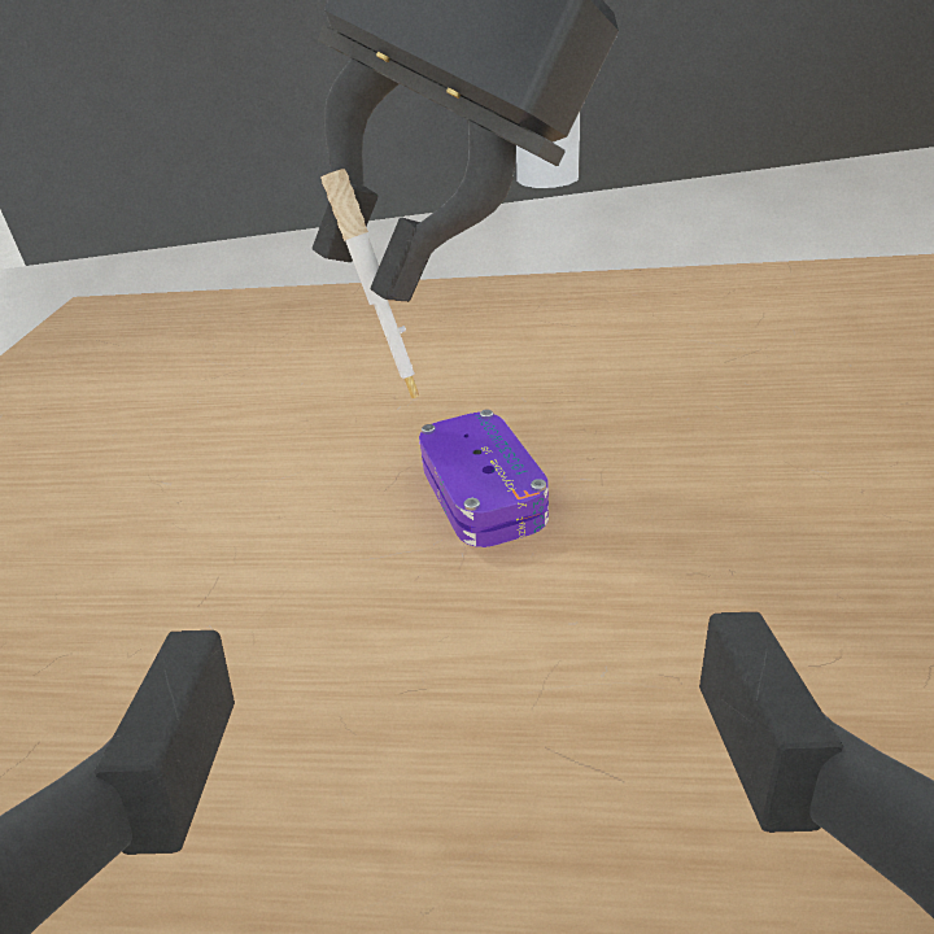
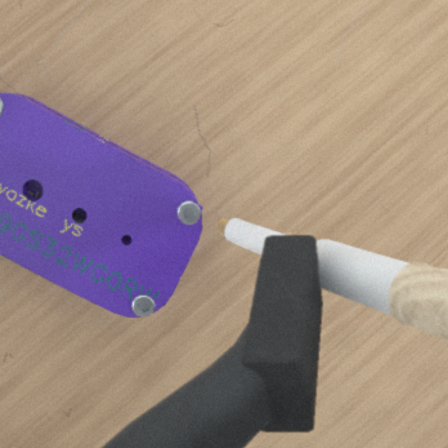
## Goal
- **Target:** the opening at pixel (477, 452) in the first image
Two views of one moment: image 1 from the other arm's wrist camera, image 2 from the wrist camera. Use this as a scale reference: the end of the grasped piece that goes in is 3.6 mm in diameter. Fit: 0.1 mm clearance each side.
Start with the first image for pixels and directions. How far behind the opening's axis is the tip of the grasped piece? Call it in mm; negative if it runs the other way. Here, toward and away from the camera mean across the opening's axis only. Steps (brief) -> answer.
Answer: Tip at x=415, y=396, opening at x=477, y=452
Gap along the axis ≈ 13.3 mm
Pushed straight in, it lands at x=419, y=423
Its miss has a component of 34.9 px away from the viewer
Scale that way ≈ 1.33 px/mm
Offset = 34.9 / 1.33 = 26.2 mm
So: 26.2

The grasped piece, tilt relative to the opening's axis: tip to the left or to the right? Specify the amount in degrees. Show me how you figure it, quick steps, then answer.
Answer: Tip at x=415, y=396
50 mm back along its center line: x=372, y=280
If it were straight, that would be at x=399, y=282
The difference has a component of 28.6 px to the left
At about 2.59 px/mm, that's 28.6 / 2.59 = 11.0 mm
Its back end leans asin(11.0 / 50) = 13° that way, so its tip points to the right
So: Right, 13 degrees

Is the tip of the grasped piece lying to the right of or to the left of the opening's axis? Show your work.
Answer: Tip at x=415, y=396, opening at x=477, y=452
Gap along the axis ≈ 13.3 mm
Pushed straight in, it lands at x=419, y=423
Its miss has a component of 54.2 px to the left
Scale that way ≈ 2.42 px/mm
Offset = 54.2 / 2.42 = 22.4 mm
So: Left

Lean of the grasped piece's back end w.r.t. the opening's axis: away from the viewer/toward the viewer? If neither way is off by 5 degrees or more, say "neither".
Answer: Away
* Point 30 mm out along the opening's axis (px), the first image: x=471, y=386
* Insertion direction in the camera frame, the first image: [0.08, 0.81, 0.59]
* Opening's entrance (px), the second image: x=79, y=215
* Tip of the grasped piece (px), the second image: x=222, y=226
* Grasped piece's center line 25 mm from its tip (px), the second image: x=277, y=246
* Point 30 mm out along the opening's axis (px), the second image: x=64, y=237
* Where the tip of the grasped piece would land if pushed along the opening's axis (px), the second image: x=218, y=218

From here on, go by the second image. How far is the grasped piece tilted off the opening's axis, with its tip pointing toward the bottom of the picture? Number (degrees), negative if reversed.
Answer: -1
